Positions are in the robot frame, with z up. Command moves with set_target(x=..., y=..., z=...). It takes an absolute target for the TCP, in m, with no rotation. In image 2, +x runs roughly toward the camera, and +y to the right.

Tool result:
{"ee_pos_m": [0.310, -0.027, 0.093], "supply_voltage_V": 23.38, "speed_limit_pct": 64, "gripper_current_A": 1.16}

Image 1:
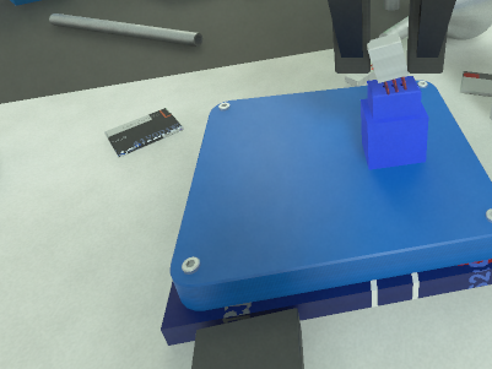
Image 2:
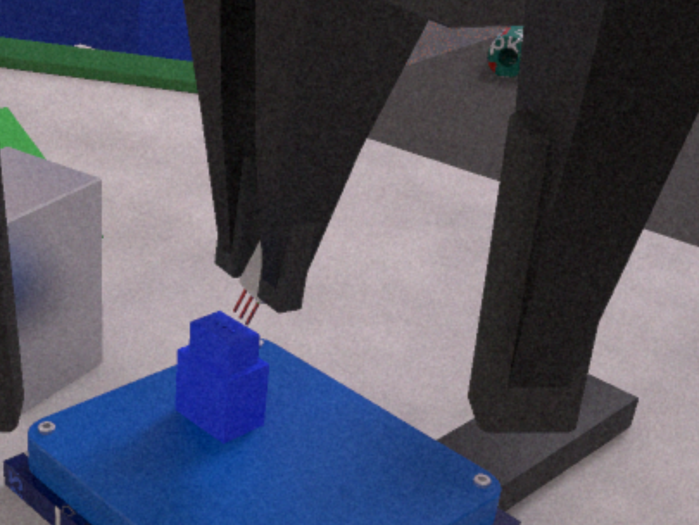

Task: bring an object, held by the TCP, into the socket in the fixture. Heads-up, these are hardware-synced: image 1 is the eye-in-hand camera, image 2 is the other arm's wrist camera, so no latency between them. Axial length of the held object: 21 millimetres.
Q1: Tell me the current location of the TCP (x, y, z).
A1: [0.310, -0.027, 0.093]

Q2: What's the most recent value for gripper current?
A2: 1.16 A
